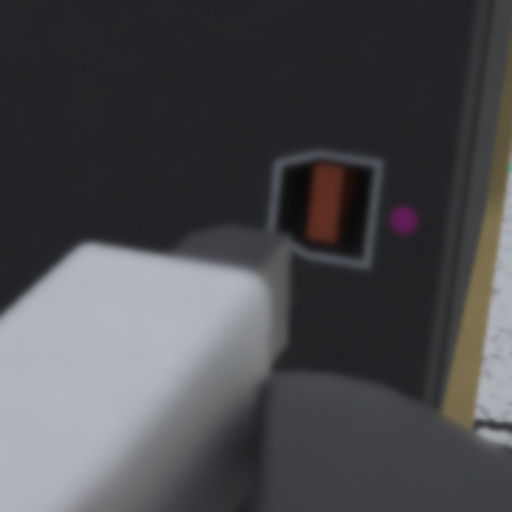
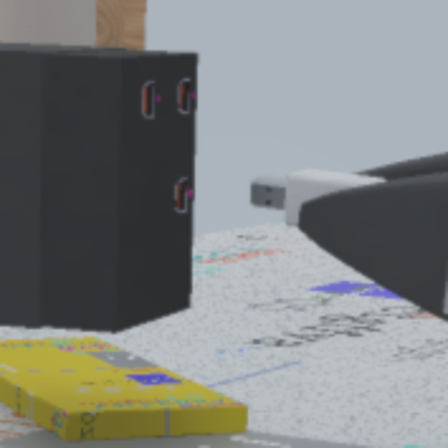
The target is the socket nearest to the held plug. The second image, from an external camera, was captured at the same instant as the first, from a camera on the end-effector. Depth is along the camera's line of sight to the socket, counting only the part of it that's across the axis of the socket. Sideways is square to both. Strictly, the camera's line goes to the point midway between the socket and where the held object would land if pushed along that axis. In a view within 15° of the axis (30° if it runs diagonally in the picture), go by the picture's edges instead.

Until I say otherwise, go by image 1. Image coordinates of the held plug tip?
[239, 279]
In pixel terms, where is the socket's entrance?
[323, 206]
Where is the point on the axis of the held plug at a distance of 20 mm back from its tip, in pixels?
[118, 418]
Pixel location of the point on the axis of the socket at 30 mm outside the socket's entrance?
[248, 369]
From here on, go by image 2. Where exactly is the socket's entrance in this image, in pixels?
[181, 195]
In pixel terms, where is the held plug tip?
[256, 191]
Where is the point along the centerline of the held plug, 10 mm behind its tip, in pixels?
[289, 195]
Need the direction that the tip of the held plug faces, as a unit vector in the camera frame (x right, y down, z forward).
[-0.87, -0.16, 0.46]
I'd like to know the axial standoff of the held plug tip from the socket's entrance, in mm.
22.4
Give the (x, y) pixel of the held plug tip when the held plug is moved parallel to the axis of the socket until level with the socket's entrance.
[178, 186]
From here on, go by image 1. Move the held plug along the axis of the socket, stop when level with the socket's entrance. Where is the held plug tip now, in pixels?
[296, 170]
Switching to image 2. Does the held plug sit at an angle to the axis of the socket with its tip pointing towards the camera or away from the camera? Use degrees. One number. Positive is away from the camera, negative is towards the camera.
+8
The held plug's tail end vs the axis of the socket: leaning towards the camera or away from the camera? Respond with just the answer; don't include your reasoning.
towards
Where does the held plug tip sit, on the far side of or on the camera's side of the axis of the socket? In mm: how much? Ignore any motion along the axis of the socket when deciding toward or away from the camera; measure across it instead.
2.7 mm to the camera's side
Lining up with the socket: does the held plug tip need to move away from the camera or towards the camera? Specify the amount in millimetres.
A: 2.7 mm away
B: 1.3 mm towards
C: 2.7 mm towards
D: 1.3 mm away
A
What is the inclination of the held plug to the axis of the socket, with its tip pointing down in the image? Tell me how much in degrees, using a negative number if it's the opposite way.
-4
